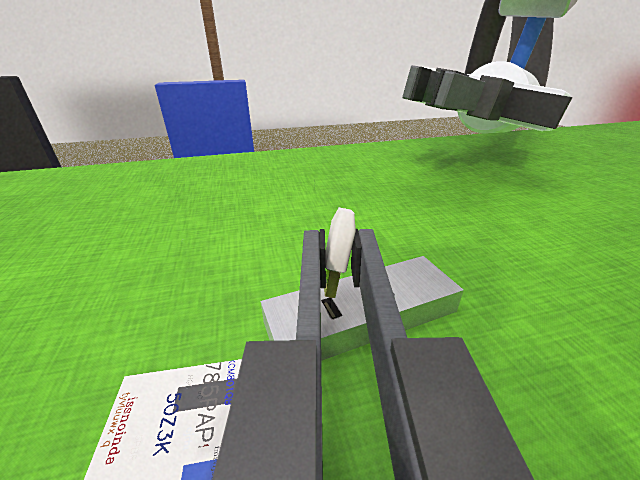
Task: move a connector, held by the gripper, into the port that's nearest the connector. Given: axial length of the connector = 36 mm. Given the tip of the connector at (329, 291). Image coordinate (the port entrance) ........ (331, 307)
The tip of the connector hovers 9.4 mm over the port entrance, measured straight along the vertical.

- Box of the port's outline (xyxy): [320, 297, 342, 319]
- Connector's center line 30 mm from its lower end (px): (343, 224)
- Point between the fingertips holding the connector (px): (338, 248)
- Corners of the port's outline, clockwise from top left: (320, 300), (331, 297), (342, 316), (331, 319)
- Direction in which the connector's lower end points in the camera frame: [-0.19, 0.95, 0.24]
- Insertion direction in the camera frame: [0.01, 0.84, 0.54]
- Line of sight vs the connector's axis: 67°
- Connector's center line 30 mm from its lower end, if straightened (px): (329, 232)
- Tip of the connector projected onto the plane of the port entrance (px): (328, 307)
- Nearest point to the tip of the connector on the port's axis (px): (331, 292)

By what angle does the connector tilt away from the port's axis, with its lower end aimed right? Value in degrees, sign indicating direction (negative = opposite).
-10

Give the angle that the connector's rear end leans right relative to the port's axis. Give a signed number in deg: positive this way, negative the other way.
10

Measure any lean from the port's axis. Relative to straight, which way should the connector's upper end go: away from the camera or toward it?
Its upper end should go toward the camera.

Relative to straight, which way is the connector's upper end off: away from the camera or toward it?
Its upper end is off away from the camera.

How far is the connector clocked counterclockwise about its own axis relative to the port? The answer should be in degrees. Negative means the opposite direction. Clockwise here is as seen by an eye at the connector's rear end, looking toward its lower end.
-22

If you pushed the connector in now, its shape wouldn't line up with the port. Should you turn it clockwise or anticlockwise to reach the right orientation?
Turn it anticlockwise.

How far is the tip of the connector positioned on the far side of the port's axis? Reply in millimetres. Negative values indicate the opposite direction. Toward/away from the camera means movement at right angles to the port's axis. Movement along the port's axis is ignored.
0.2

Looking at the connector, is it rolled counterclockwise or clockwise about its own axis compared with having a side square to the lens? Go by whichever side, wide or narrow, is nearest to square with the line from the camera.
Counterclockwise
